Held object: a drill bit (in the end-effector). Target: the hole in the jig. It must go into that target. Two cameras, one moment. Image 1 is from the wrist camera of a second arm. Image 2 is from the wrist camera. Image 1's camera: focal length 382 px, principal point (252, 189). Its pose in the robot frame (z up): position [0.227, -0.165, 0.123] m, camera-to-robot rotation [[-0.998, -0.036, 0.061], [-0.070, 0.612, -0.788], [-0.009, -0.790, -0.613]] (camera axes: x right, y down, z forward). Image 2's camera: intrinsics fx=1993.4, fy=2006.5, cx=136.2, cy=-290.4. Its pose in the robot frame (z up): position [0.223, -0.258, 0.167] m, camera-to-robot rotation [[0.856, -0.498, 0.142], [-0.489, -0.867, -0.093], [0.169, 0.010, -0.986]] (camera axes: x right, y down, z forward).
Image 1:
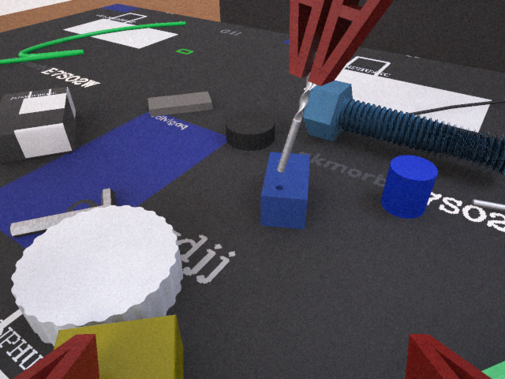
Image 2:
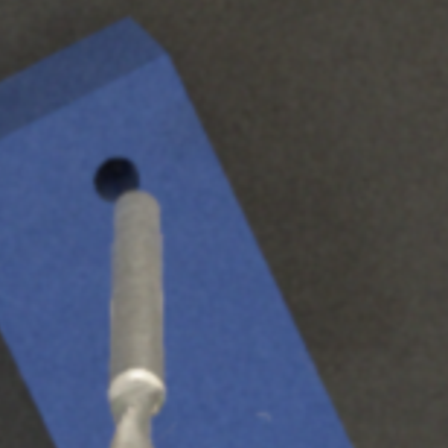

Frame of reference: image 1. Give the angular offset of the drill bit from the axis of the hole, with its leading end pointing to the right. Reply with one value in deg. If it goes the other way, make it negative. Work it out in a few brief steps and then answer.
Leading end at (280, 171)
30 mm back along its center line: (301, 107)
If it were straight, that would be at (283, 107)
The difference has a component of 18.4 px to the right
At about 2.57 px/mm, that's 18.4 / 2.57 = 7.2 mm
Its back end leans asin(7.2 / 30) = 14° that way, so its leading end points to the left
So: -14
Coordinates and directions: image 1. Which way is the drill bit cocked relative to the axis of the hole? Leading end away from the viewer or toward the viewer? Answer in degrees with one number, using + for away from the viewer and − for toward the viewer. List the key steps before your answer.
If it were straight, the drill bit would be seen about 55° from end-on
It's seen about 61° from end-on
Its back end leans 61 - 55 = 6° away from the viewer, so its leading end points toward the viewer
So: -6
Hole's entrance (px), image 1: (279, 187)
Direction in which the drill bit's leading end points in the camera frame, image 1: [-0.24, 0.81, 0.54]
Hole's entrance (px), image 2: (116, 180)
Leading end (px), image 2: (136, 210)
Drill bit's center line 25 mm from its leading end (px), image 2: (136, 399)
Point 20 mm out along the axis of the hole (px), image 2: (164, 253)
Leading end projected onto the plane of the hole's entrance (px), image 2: (116, 180)
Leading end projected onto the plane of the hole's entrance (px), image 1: (279, 187)
